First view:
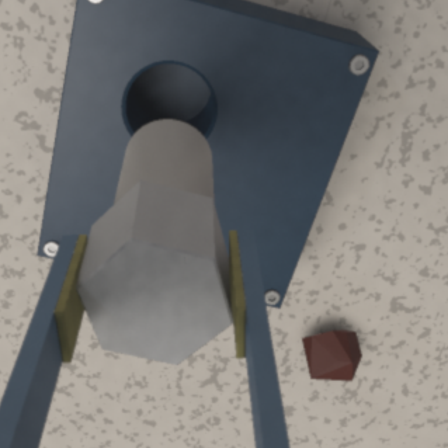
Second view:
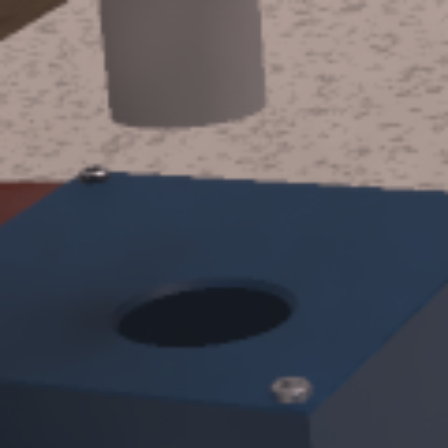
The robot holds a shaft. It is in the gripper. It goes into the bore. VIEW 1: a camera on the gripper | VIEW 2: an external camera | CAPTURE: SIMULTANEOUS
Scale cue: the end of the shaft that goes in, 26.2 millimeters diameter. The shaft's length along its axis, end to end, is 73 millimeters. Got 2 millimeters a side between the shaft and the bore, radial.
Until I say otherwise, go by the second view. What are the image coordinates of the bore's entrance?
x=203, y=311
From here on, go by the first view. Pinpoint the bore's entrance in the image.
x=169, y=109
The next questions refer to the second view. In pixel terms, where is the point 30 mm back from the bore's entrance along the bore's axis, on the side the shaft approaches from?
x=186, y=135
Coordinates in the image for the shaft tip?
x=188, y=109
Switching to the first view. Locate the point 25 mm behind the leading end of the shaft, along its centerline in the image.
x=165, y=199
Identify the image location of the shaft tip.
x=168, y=161
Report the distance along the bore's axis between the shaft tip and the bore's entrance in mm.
32 mm
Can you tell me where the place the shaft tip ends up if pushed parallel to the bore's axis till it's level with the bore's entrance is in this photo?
x=171, y=127
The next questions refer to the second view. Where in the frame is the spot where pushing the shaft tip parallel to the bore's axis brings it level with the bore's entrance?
x=207, y=298
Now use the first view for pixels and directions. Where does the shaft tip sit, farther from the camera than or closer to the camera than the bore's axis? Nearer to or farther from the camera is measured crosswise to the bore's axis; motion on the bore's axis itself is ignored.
Farther
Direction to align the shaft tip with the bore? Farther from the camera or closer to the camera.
Closer
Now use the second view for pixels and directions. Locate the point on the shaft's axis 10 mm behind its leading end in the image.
x=183, y=47
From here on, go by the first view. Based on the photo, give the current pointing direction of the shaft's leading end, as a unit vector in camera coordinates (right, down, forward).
[0.00, -0.55, 0.83]
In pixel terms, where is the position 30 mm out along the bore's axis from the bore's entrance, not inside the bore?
x=166, y=138
